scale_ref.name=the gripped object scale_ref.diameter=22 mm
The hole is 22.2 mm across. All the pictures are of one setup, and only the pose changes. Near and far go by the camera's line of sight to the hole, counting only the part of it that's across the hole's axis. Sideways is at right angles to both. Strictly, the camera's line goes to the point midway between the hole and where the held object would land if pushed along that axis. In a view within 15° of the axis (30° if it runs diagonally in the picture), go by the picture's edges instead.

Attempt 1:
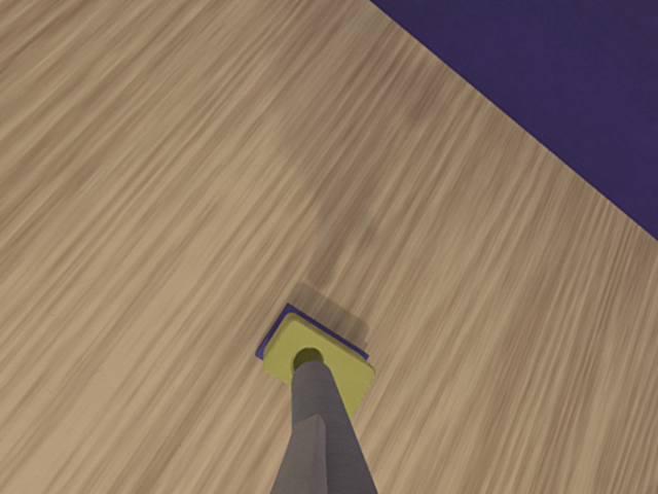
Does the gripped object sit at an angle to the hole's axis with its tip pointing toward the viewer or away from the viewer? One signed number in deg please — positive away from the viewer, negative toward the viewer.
-1.0

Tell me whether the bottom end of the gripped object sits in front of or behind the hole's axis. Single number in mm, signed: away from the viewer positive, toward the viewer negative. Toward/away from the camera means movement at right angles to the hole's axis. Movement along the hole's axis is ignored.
-8.6
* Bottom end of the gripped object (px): x=312, y=382
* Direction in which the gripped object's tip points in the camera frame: [-0.15, 0.06, 0.99]

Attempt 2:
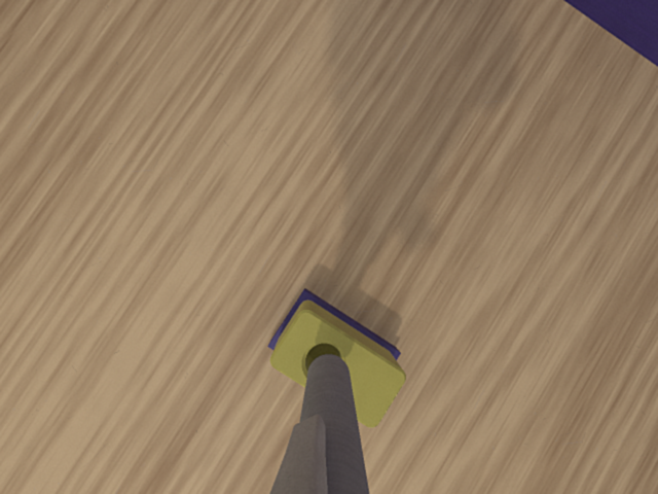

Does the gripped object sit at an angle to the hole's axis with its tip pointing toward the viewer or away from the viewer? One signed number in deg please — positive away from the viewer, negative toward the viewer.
-0.8

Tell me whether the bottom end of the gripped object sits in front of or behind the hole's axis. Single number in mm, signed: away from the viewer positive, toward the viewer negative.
-1.4
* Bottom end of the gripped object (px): x=328, y=375
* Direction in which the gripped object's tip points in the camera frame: [0.00, 0.00, 1.00]

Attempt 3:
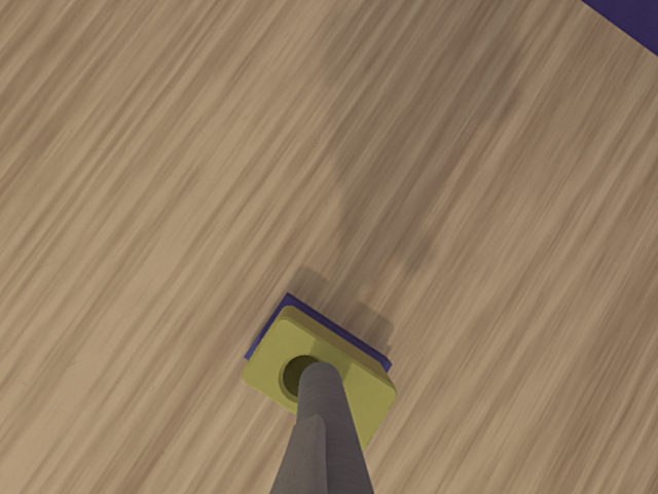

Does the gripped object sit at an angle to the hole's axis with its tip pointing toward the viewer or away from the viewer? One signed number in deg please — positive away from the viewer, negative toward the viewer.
2.1

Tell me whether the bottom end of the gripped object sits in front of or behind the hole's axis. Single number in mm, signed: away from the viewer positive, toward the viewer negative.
2.8
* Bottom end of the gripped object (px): x=320, y=383
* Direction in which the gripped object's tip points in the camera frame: [-0.08, 0.07, 0.99]

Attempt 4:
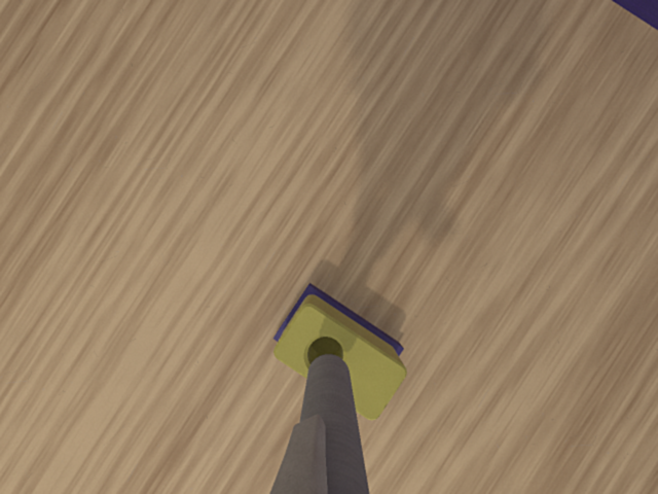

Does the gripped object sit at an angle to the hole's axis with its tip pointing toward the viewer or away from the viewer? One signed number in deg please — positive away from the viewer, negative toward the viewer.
0.0

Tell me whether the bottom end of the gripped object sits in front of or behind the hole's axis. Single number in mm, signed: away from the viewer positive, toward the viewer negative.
0.6
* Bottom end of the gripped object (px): x=328, y=375
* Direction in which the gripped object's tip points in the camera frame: [0.00, 0.00, 1.00]

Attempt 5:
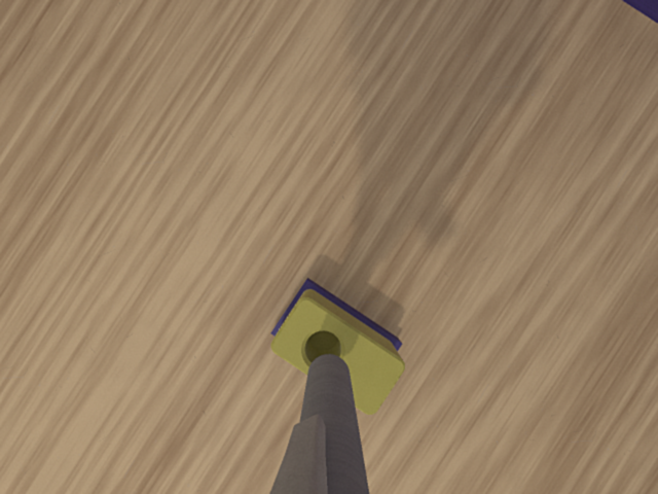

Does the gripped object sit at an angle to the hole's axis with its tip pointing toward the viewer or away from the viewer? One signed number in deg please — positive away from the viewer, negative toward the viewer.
-0.1

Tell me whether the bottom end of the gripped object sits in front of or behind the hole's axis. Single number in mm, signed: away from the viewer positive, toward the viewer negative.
4.5
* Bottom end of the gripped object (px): x=328, y=375
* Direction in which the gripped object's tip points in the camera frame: [0.00, 0.00, 1.00]

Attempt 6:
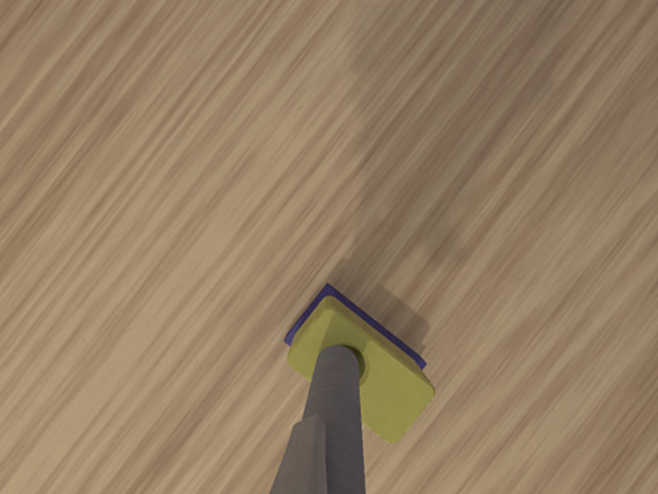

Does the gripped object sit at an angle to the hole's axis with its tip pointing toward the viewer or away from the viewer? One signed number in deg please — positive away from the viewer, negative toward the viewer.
-4.9

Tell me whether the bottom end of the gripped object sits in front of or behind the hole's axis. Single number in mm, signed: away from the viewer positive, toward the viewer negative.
-3.4
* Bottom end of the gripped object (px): x=336, y=365
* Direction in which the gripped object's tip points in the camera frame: [0.08, -0.09, 0.99]

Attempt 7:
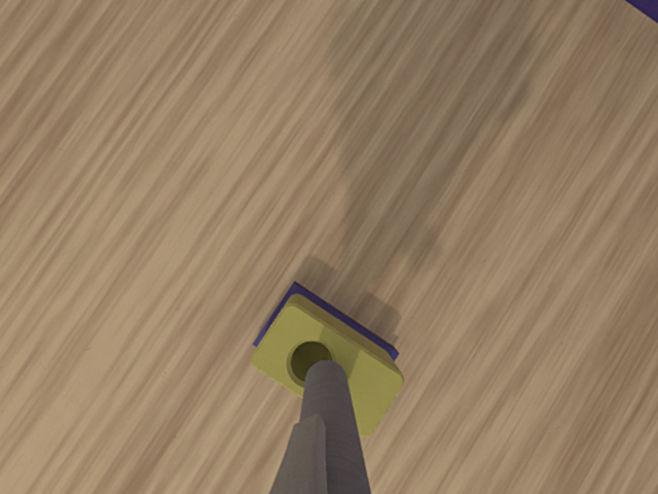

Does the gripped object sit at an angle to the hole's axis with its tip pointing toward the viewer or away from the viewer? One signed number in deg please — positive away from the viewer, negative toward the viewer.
1.9

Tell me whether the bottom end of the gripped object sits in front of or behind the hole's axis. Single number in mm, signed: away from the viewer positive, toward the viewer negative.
8.7
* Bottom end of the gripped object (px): x=326, y=381
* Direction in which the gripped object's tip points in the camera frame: [-0.03, 0.05, 1.00]

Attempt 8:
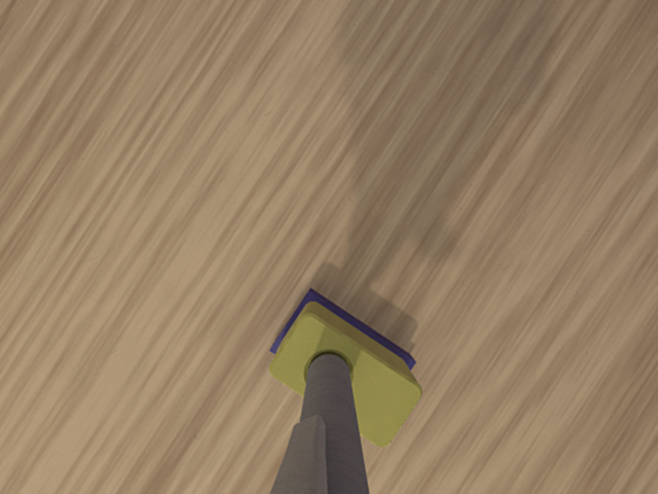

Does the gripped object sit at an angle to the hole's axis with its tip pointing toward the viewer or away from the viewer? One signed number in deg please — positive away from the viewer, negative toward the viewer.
0.0

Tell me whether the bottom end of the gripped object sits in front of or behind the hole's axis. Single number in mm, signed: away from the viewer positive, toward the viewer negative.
0.0
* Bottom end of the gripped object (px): x=328, y=375
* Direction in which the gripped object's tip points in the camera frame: [0.00, 0.00, 1.00]
